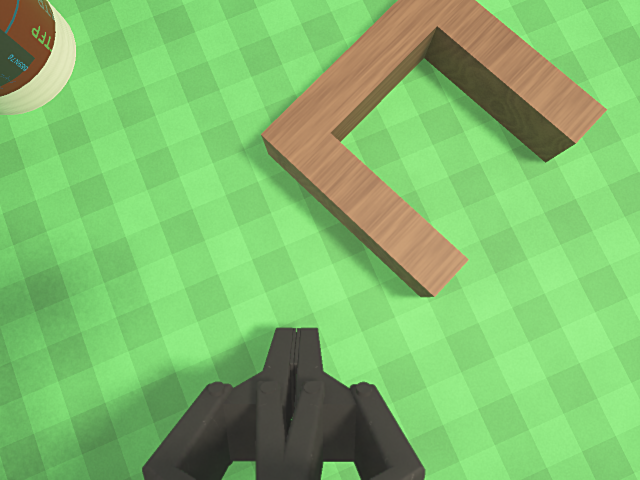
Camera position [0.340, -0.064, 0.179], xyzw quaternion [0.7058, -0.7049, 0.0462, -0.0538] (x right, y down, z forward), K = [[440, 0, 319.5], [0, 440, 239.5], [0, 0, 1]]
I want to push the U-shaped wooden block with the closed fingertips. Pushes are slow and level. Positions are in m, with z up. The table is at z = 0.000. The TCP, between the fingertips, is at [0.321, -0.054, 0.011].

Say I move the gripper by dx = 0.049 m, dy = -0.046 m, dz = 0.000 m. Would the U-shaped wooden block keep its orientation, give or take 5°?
No.

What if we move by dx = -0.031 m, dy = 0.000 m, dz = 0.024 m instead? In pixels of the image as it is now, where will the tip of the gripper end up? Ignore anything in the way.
[292, 466]

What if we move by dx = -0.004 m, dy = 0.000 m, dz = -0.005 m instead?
[298, 362]
